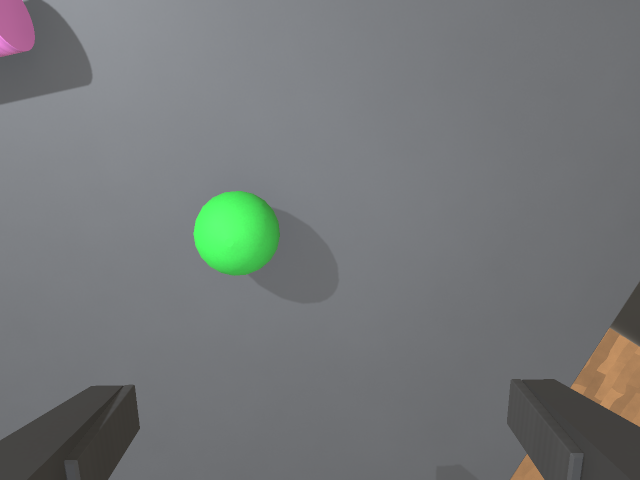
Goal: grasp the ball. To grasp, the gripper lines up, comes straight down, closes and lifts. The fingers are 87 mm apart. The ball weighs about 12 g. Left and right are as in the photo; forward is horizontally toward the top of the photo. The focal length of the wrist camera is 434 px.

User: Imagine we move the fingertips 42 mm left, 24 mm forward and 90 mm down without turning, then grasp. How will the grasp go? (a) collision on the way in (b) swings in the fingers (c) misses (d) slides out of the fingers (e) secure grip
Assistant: e

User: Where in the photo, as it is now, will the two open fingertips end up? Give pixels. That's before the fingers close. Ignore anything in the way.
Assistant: [120, 229] and [325, 226]
